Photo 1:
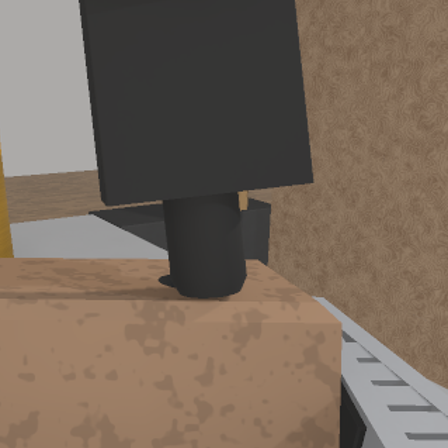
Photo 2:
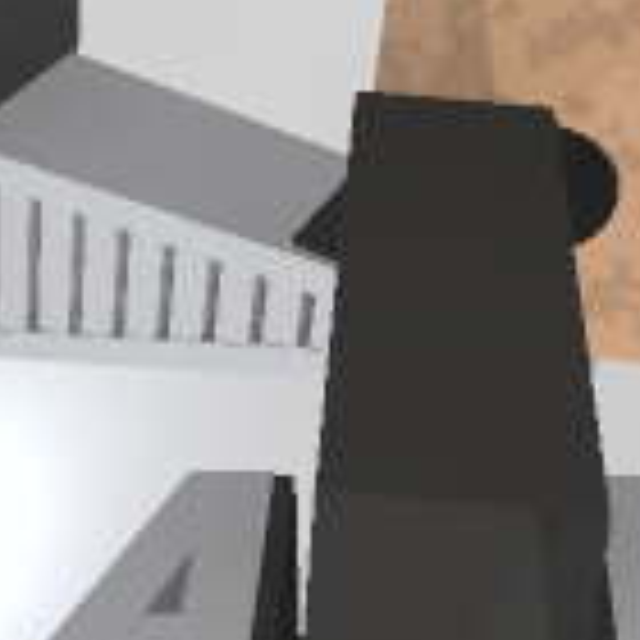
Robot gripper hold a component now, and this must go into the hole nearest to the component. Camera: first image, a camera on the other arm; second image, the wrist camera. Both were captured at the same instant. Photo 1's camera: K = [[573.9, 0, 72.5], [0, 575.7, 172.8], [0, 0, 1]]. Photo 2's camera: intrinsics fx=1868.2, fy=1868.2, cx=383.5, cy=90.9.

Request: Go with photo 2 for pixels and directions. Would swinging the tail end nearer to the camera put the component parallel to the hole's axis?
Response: No
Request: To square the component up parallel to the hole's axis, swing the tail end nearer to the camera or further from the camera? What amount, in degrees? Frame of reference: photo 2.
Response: Further, 6.4°
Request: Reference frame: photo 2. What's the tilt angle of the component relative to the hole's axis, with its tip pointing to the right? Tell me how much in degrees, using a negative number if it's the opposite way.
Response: -2.0
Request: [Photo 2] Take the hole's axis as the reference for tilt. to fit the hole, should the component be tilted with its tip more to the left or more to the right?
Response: right
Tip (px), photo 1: (209,290)
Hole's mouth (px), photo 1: (195,281)
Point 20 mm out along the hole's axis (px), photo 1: (196,156)
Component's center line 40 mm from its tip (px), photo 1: (180,15)
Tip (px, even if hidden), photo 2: (436,187)
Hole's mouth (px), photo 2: (542,190)
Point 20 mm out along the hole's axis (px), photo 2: (545,351)
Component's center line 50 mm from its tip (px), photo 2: (435,614)
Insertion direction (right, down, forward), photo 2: [0.06, -0.50, 0.86]
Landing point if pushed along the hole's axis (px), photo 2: (436,182)
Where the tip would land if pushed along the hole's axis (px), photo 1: (209,294)
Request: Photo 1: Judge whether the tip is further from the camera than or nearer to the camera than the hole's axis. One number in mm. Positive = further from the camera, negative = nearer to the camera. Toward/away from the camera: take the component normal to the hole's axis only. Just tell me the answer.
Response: -7.9
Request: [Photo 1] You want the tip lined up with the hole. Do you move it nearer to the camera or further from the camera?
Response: Further
